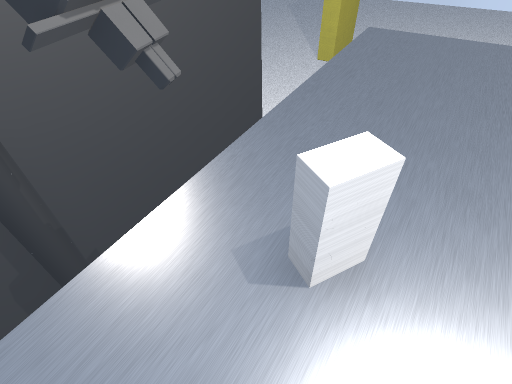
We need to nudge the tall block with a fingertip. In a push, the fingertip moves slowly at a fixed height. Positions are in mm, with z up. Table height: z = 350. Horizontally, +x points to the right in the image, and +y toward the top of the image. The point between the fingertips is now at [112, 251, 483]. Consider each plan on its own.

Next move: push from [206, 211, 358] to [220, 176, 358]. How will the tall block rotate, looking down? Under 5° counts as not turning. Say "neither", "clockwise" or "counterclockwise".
counterclockwise

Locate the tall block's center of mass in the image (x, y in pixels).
[336, 216]

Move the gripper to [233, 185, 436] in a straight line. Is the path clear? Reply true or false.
false

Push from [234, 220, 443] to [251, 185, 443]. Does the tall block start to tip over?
Yes.

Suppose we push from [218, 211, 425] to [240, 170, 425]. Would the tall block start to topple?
Yes

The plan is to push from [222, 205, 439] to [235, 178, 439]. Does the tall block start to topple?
Yes.
